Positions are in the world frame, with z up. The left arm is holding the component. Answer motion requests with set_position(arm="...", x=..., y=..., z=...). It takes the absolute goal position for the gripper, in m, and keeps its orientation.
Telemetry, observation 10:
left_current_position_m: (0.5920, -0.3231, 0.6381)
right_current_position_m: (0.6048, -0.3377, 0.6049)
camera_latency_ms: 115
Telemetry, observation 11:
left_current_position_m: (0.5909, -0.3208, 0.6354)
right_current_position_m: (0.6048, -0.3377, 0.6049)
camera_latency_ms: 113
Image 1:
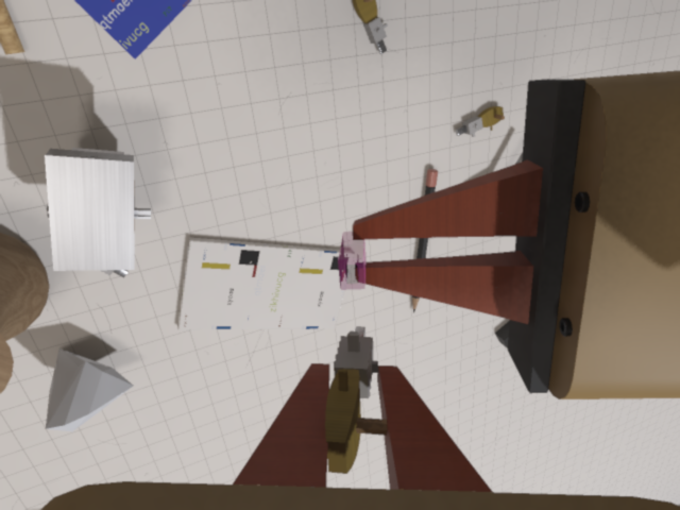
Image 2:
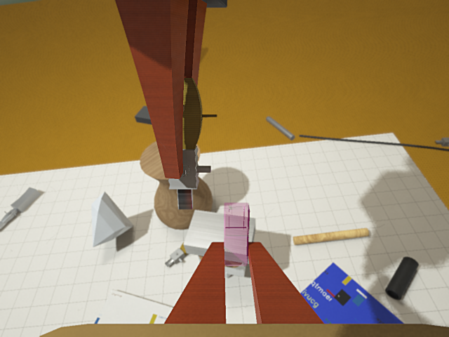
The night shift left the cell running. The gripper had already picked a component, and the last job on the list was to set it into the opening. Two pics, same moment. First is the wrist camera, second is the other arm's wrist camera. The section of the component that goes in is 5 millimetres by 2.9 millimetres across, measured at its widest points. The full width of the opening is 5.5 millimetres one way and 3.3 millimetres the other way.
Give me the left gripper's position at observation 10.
(0.5920, -0.3231, 0.6381)
